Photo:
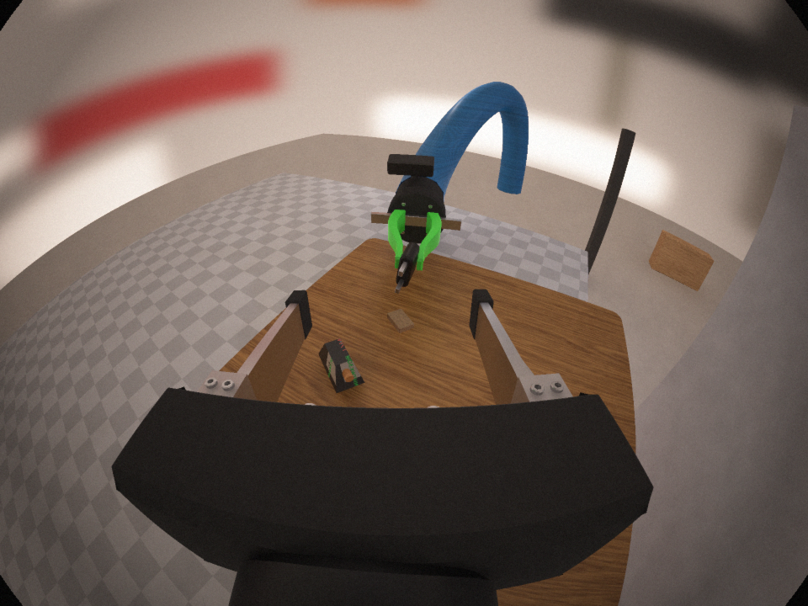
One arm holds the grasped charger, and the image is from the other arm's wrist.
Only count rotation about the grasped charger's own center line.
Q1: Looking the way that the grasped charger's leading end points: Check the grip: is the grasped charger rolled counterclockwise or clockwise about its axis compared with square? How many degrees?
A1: Counterclockwise, 7°

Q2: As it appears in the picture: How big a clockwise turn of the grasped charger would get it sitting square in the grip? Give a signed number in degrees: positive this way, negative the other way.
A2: -7

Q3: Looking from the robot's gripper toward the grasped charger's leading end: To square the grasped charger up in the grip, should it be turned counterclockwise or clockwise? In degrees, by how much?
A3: Clockwise, 7°
